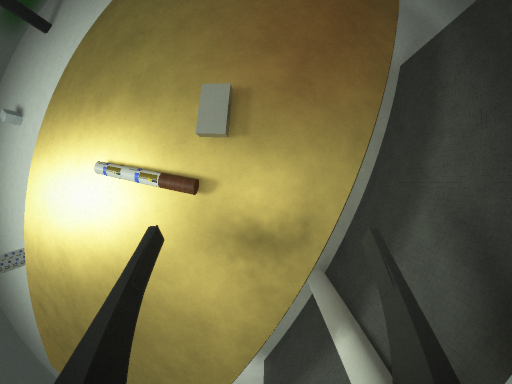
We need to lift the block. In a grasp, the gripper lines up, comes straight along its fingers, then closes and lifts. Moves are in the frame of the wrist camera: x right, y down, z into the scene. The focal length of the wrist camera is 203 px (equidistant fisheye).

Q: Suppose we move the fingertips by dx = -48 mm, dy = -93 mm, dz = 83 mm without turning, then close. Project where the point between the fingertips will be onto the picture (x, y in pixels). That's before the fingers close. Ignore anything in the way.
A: (208, 115)

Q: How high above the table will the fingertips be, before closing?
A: 22 mm

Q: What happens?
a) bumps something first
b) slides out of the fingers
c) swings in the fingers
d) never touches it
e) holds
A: d
